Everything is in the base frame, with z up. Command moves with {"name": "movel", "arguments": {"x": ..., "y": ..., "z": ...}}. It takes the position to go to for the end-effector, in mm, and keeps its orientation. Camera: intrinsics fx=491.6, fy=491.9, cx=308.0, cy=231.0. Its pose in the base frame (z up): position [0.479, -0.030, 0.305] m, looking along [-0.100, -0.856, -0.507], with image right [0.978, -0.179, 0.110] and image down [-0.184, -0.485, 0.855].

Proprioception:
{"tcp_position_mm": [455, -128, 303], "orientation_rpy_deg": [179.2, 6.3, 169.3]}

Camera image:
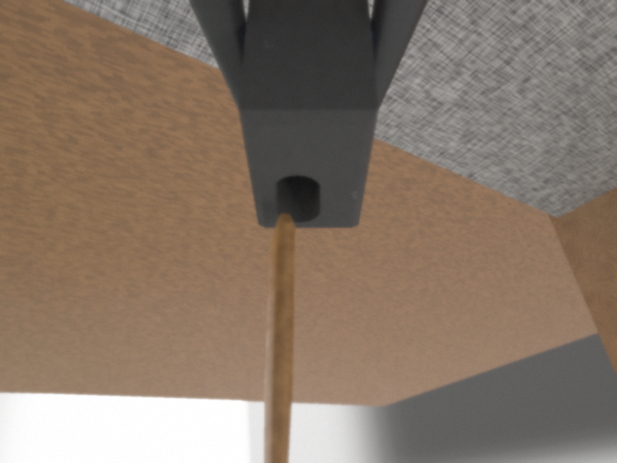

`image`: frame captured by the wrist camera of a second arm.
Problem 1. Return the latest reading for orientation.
[179.2, 6.3, 169.3]
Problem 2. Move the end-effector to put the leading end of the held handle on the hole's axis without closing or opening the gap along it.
{"name": "movel", "arguments": {"x": 459, "y": -125, "z": 303}}
